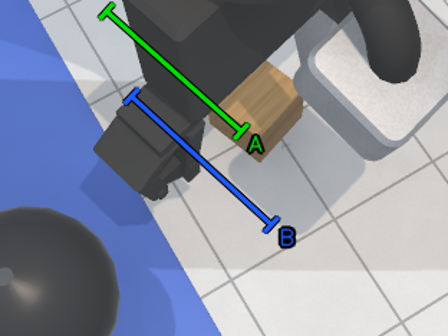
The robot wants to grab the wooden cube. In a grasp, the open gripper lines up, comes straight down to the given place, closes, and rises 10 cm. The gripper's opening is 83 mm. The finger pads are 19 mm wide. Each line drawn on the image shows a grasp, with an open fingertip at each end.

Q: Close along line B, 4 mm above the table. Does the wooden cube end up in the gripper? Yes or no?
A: No
